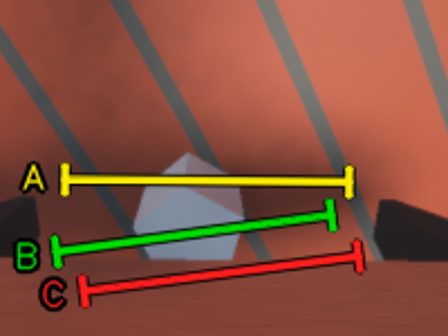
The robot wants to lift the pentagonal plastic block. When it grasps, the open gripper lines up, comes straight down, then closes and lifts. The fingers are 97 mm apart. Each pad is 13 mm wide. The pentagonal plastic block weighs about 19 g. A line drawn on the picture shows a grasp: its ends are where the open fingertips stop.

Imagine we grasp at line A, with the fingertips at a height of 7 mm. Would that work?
Yes.
